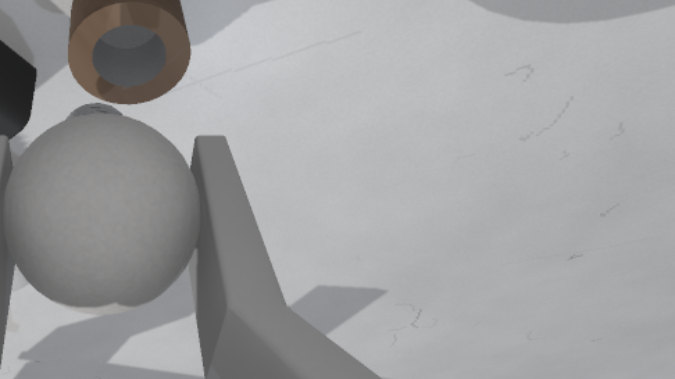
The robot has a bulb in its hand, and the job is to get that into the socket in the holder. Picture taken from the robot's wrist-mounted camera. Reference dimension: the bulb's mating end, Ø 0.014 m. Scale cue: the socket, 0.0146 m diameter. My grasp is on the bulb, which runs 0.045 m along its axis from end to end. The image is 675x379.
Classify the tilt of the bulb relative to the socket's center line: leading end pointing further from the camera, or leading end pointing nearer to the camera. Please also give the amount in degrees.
Further, 22°
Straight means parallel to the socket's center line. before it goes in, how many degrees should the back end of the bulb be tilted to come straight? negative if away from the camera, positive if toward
-22°
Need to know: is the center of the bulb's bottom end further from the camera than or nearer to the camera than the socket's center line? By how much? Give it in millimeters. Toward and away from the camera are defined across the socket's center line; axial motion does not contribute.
Further, 11.7 mm
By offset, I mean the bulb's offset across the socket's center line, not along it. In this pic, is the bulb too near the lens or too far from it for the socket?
Too far
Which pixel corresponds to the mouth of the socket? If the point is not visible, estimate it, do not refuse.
[129, 57]
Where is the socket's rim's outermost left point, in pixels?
[92, 58]
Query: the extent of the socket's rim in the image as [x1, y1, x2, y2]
[92, 25, 166, 86]
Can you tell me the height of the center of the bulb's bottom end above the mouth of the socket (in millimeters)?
9.5 mm
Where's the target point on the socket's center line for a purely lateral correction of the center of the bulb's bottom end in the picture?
[131, 86]
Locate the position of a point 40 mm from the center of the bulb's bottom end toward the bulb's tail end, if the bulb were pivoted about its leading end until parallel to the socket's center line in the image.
[93, 326]
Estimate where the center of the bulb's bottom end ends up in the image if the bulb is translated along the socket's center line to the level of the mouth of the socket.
[95, 104]
